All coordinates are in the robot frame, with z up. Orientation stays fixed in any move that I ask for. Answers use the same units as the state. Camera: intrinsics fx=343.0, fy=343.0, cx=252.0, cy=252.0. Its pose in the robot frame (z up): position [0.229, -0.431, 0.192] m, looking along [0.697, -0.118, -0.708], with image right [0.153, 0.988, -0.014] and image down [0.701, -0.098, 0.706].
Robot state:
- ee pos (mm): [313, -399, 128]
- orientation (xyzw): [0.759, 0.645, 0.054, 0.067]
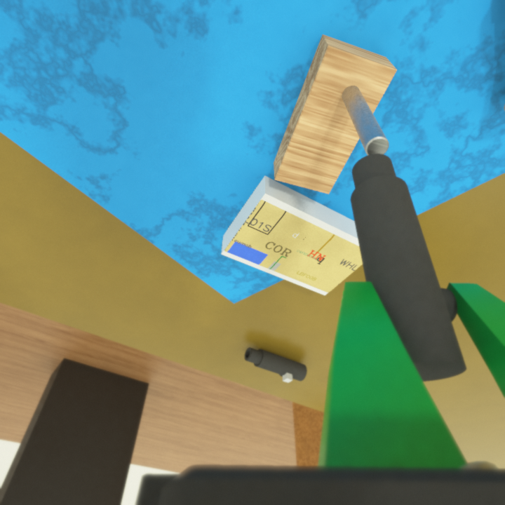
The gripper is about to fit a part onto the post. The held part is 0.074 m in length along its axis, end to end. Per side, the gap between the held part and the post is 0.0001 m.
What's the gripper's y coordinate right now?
-399 mm
